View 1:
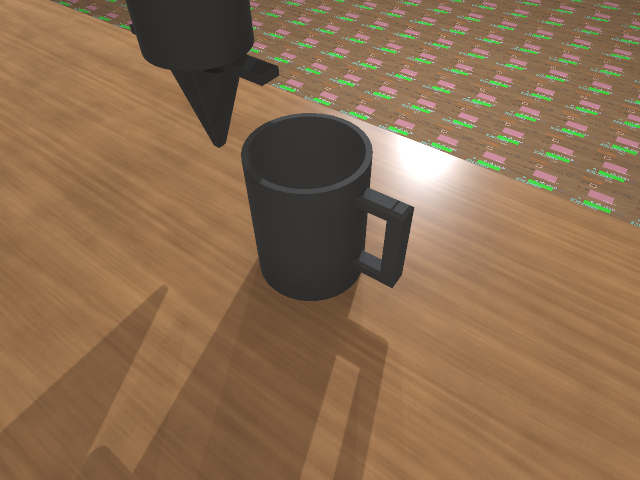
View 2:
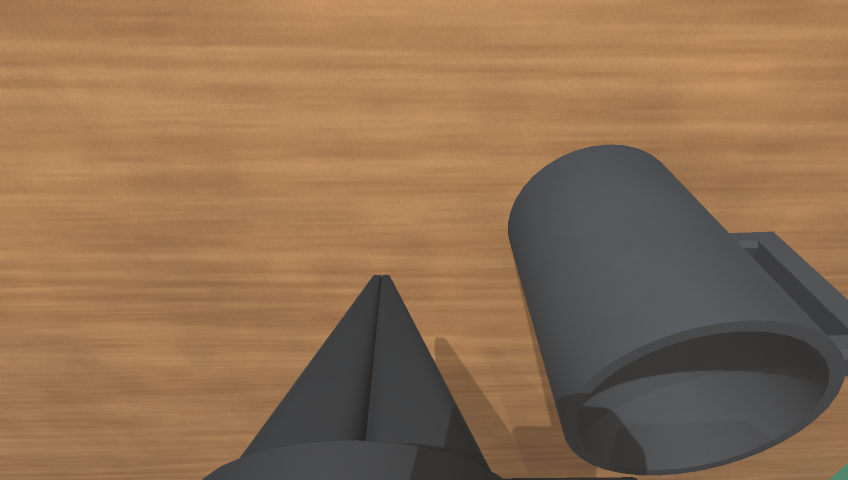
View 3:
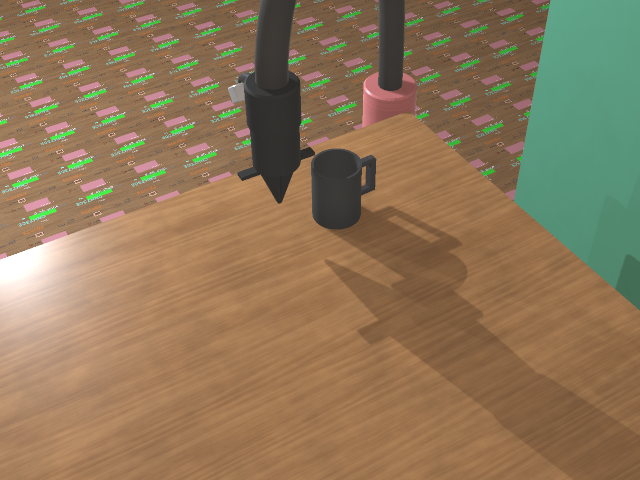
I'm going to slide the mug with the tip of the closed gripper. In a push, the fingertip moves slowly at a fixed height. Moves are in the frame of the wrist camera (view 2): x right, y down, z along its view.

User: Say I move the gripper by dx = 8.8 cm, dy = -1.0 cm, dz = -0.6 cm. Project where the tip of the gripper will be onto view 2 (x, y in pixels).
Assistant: (668, 249)

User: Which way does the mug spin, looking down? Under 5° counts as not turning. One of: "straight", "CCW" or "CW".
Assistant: CW

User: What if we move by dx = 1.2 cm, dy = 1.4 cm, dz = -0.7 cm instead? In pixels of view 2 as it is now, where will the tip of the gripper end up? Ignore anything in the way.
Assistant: (417, 329)

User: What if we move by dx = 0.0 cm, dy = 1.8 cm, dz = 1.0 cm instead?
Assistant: (384, 331)
